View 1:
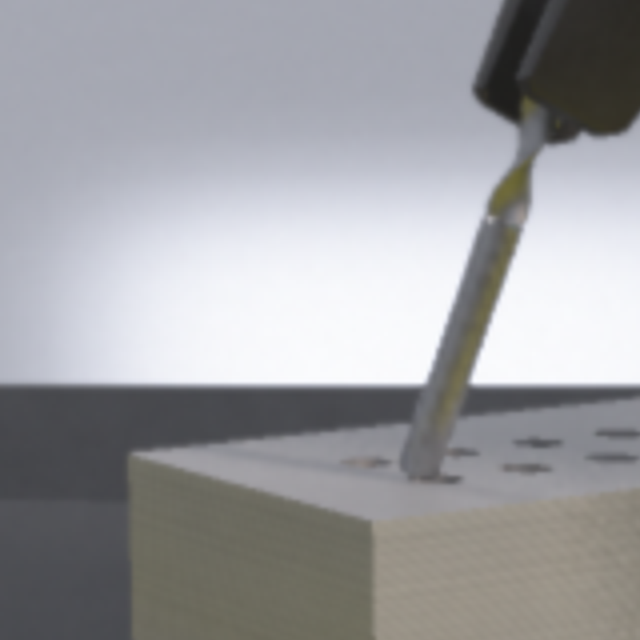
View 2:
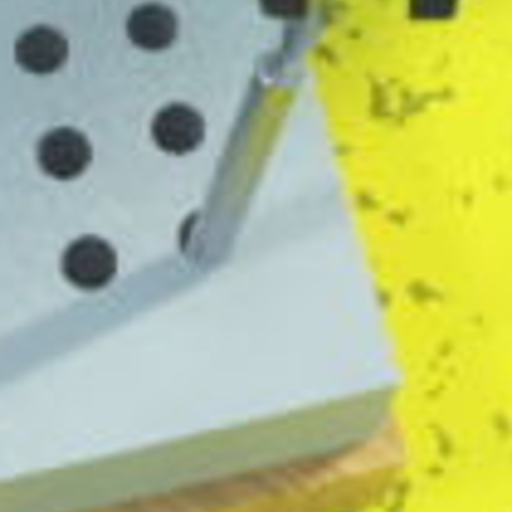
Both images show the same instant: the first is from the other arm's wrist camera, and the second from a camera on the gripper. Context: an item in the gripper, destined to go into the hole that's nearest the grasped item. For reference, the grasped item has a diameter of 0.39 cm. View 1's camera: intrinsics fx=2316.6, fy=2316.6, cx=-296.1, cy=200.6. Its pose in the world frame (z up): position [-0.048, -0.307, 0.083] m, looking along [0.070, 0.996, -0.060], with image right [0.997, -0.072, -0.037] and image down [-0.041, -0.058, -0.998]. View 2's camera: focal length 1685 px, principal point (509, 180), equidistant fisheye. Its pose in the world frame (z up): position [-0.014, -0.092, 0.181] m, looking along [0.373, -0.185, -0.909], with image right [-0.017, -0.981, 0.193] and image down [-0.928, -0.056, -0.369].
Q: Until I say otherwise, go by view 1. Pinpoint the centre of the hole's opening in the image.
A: (435, 479)
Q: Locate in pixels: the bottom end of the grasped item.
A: (416, 473)
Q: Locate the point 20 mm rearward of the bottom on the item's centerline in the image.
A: (484, 277)
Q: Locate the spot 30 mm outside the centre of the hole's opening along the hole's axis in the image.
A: (429, 165)
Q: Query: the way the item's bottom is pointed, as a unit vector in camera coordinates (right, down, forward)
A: [-0.25, 0.94, 0.22]
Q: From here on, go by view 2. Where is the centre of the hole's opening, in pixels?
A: (206, 236)
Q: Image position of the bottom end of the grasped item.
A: (206, 254)
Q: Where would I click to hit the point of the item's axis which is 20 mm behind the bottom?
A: (263, 112)
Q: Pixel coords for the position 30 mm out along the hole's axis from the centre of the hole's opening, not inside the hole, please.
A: (217, 94)
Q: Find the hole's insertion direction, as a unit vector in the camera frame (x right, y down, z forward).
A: [-0.19, 0.37, 0.91]
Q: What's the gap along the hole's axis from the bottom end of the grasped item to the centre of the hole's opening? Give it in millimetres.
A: 0.7 mm
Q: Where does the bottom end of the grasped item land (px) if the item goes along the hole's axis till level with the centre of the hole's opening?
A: (206, 256)
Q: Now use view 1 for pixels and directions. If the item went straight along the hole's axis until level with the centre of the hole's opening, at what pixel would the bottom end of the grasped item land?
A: (416, 480)
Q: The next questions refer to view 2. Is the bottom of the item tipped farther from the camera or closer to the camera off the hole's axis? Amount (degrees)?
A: 16° closer
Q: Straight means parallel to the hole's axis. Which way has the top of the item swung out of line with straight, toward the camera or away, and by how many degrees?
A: Away from the camera, 16°
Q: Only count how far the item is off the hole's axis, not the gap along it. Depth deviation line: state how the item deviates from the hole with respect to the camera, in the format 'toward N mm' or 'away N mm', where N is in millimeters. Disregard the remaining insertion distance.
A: toward 1.9 mm
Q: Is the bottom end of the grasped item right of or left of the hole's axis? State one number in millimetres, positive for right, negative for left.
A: 0.2
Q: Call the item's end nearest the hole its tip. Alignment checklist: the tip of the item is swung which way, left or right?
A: left
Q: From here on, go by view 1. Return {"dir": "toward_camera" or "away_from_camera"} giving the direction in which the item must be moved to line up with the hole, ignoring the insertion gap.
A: {"dir": "away_from_camera"}
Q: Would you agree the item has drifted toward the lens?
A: Yes
